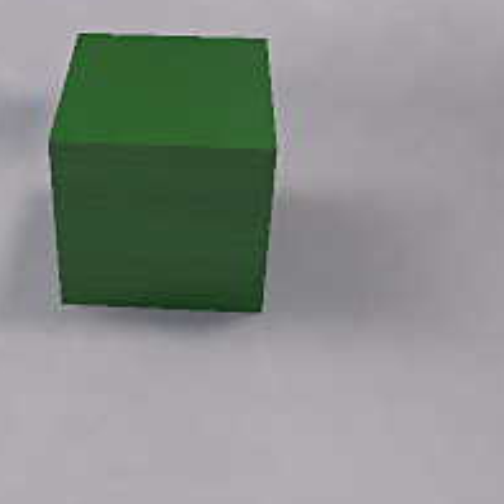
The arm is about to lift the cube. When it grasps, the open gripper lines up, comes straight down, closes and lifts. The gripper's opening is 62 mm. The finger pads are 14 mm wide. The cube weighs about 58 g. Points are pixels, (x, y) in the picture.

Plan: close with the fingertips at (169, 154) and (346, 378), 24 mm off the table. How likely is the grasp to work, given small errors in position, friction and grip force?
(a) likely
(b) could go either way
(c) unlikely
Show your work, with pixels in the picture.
Way in: a finger hits the cube at (194, 72).
Answer: c
